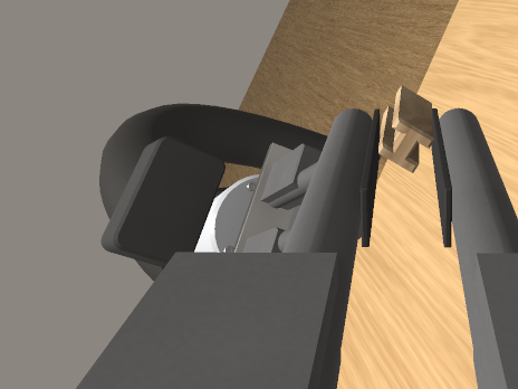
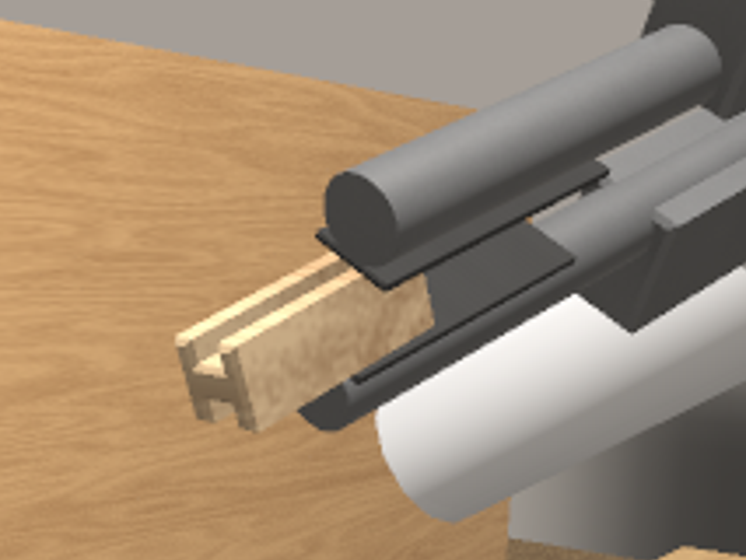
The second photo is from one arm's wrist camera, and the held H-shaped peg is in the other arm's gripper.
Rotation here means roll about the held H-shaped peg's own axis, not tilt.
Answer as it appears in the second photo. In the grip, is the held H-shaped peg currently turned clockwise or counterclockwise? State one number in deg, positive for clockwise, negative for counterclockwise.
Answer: -31
